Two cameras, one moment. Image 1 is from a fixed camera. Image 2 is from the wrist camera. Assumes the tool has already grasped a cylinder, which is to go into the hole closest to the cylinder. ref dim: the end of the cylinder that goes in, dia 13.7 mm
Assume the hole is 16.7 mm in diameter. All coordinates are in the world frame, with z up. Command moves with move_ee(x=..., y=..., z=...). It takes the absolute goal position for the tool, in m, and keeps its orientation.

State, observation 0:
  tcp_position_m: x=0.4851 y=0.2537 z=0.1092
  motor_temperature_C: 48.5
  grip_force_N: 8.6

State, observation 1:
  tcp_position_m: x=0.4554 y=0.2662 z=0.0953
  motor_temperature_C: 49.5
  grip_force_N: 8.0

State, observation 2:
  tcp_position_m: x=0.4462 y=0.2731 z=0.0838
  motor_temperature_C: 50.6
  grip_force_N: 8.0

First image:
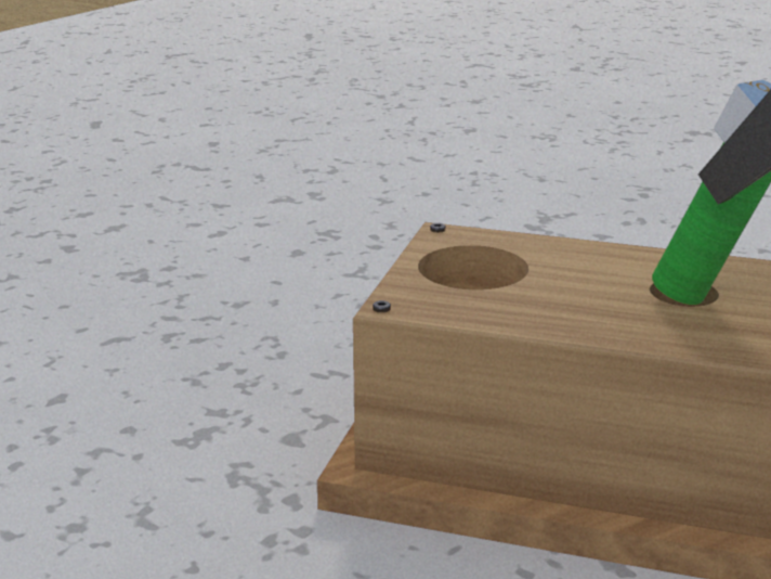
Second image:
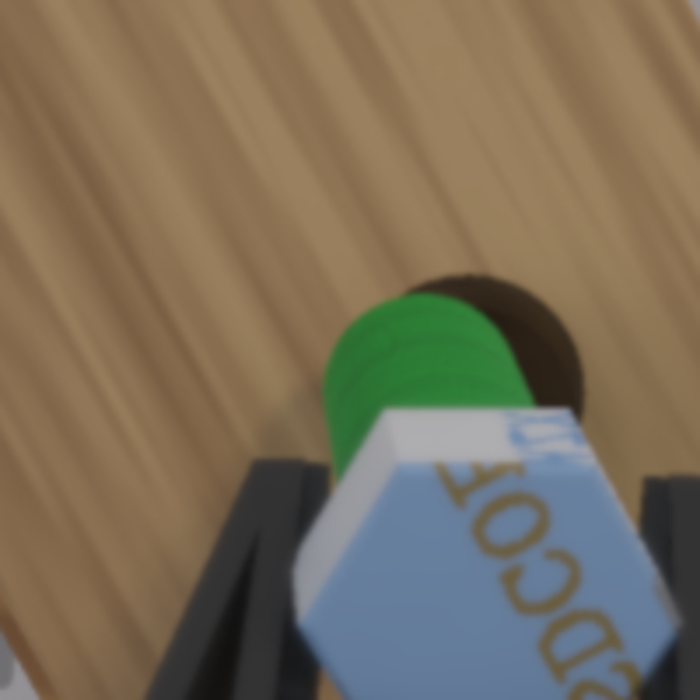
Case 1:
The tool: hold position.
move_ee(x=0.4462, y=0.2731, z=0.0838)
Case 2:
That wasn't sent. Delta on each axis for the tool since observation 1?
x=-0.0092 y=0.0069 z=-0.0115
